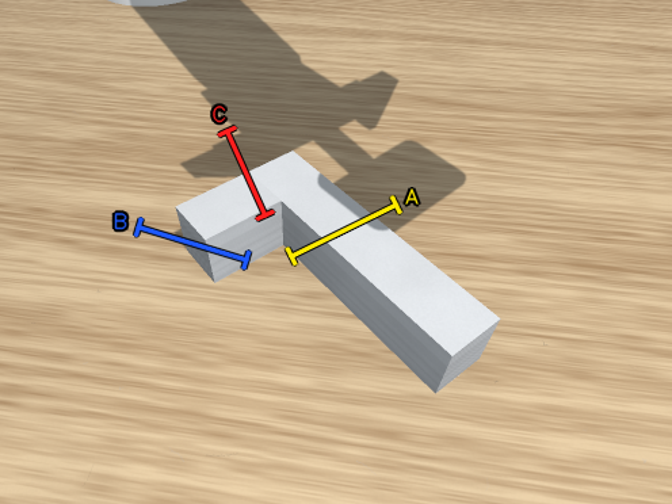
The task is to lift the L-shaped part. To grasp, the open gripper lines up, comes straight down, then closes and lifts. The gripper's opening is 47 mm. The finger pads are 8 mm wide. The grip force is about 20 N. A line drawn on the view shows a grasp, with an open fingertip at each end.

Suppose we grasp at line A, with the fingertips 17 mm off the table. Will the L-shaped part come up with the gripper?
Yes
